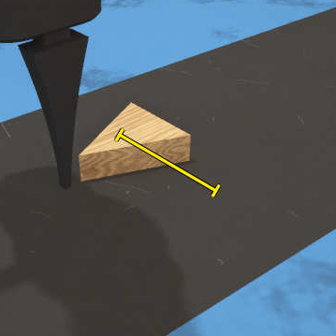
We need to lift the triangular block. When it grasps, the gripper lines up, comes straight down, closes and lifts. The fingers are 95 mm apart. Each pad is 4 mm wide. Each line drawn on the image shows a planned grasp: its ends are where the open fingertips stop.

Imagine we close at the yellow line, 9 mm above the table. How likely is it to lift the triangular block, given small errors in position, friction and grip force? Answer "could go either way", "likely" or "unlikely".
unlikely
